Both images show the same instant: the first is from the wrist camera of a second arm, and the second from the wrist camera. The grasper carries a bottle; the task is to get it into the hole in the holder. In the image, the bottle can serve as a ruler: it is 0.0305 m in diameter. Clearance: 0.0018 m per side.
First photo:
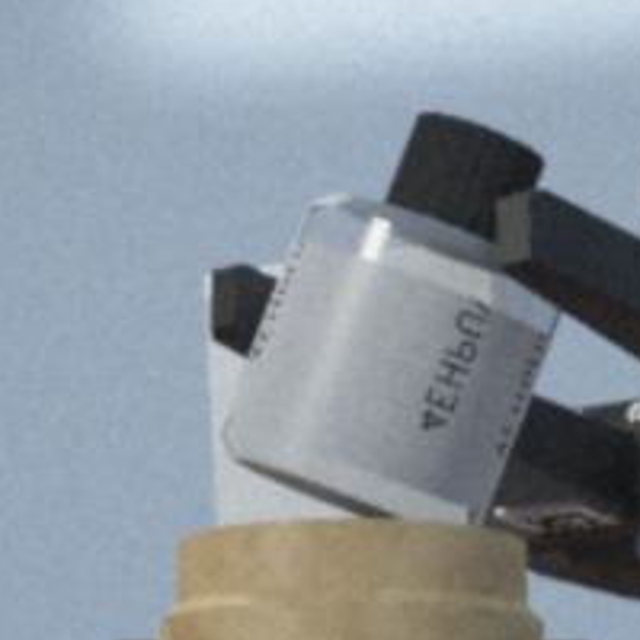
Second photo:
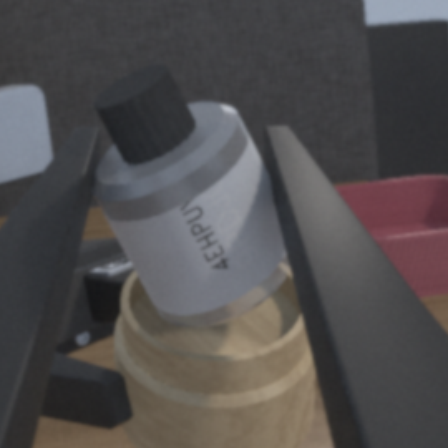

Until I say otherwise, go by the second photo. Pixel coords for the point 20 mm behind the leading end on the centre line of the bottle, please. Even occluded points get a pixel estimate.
(185, 188)

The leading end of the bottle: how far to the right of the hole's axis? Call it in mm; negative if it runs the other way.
2.9

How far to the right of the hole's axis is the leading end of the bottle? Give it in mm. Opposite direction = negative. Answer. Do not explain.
2.9

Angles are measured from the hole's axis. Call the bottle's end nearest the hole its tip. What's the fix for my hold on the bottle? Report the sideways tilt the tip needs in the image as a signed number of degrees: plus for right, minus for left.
-26°

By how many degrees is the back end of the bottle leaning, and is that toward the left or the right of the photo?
26°, toward the left.

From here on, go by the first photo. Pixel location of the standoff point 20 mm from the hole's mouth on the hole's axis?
(352, 369)

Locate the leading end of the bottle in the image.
(341, 500)

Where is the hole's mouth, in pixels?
(352, 548)

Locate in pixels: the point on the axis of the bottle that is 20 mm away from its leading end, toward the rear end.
(407, 331)

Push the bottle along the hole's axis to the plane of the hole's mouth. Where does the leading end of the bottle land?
(341, 553)

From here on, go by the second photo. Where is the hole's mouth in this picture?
(215, 295)

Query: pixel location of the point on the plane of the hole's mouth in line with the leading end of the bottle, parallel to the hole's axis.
(229, 301)

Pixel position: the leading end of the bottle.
(230, 274)

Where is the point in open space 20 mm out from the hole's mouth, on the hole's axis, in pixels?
(215, 202)

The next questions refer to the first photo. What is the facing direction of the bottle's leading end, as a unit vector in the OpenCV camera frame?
[-0.36, 0.93, -0.01]

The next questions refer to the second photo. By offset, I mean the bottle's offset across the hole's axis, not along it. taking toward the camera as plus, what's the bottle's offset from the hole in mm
+1.9 mm

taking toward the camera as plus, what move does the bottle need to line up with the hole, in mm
-1.9 mm

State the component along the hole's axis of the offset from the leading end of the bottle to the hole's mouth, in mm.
5.9

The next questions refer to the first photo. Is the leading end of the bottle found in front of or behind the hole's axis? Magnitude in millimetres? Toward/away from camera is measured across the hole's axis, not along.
3.3 mm behind

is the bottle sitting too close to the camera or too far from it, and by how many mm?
too far from the camera, 3.3 mm

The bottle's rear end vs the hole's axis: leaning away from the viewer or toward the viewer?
Toward

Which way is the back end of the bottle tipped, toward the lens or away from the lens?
Toward the lens
